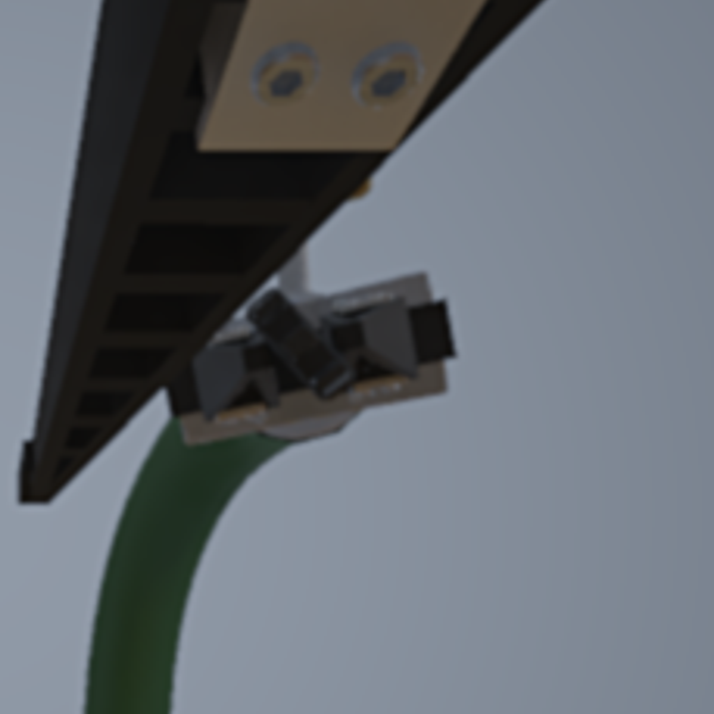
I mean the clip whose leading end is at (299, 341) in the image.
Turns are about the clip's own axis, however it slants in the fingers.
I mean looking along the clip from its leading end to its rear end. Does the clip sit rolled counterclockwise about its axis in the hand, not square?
yes

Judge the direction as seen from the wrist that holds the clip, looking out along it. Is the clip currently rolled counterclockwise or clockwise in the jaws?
clockwise

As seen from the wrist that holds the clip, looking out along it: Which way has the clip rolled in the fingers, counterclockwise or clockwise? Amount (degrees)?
29° clockwise
